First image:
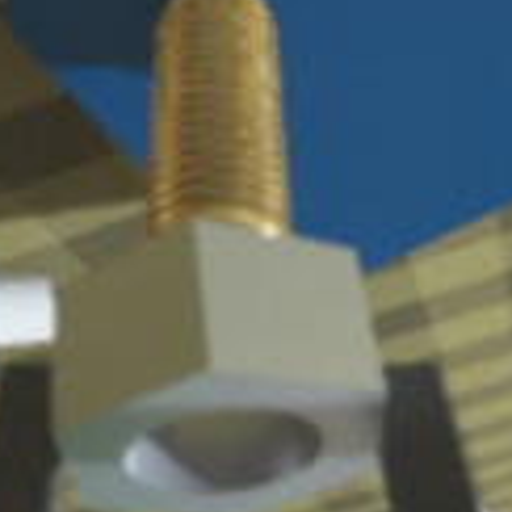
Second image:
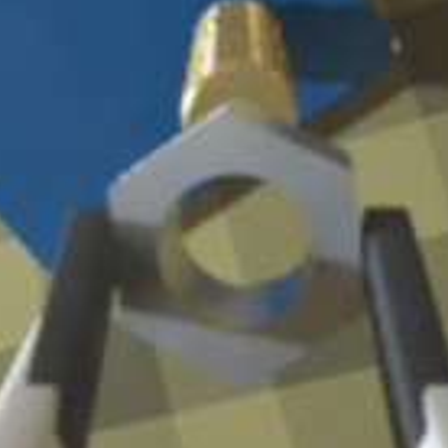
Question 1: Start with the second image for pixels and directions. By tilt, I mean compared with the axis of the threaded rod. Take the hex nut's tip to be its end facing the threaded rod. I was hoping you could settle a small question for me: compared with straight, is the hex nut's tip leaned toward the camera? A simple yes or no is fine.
No

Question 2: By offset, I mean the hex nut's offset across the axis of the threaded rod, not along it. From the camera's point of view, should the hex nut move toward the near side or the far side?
Toward the near side.

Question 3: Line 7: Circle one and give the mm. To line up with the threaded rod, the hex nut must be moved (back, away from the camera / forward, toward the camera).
Forward, toward the camera, 8.0 mm

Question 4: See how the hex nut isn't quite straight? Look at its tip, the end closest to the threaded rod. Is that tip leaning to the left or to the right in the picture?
Right

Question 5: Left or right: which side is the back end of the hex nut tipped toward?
Left
